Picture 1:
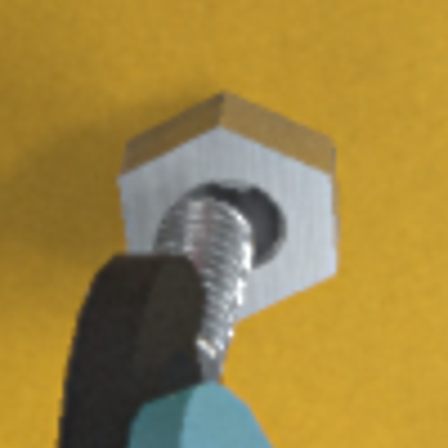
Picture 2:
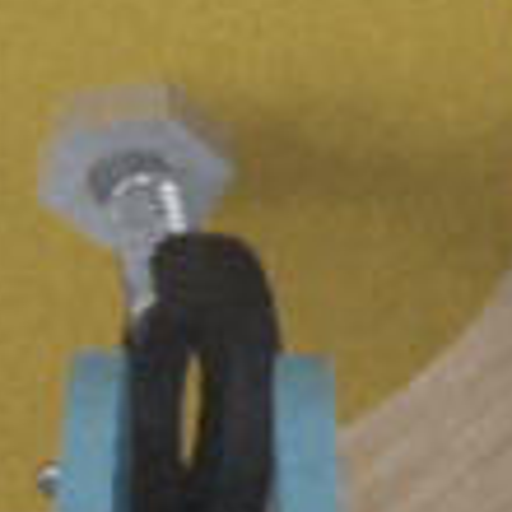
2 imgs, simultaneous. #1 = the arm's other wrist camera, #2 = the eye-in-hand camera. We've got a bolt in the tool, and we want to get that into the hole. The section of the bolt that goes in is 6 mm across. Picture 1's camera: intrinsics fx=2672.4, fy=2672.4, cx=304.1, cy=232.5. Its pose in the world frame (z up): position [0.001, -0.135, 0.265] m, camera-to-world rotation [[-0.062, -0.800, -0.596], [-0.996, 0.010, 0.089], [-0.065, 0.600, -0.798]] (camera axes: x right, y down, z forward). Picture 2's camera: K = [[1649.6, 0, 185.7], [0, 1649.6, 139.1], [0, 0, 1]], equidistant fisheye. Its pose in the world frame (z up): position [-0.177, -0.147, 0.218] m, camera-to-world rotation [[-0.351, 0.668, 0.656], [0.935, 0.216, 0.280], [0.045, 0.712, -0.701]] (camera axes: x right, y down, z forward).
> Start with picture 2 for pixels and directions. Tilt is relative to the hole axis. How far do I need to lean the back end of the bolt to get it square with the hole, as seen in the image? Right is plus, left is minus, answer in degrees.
-6.4°

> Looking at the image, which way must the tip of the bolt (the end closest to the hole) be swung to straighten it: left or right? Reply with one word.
right

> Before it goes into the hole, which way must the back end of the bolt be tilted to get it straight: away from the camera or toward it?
The back end must be tilted 2.4° away from the camera.

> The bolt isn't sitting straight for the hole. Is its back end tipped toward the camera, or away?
Toward

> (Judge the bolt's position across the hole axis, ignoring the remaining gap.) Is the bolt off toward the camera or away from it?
away

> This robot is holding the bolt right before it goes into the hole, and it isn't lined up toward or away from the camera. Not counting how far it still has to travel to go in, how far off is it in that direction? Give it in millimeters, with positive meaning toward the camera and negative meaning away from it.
-0.8 mm

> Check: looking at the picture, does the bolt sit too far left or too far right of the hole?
Too far right

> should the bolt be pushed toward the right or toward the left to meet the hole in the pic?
toward the left
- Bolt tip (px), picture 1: (206, 233)
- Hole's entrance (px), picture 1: (228, 226)
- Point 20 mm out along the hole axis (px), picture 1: (196, 445)
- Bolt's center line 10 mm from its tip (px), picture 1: (176, 347)
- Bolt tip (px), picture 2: (147, 201)
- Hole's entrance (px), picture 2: (133, 183)
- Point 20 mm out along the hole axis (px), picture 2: (141, 408)
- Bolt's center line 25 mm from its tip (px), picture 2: (204, 480)
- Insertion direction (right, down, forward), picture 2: [-0.05, -0.71, 0.70]
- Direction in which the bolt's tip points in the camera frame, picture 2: [-0.16, -0.67, 0.72]
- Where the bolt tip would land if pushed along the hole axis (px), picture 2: (147, 190)
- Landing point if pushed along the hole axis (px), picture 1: (208, 221)

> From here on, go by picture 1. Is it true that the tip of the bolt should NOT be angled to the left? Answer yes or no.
no

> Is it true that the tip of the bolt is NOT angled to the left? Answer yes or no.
yes
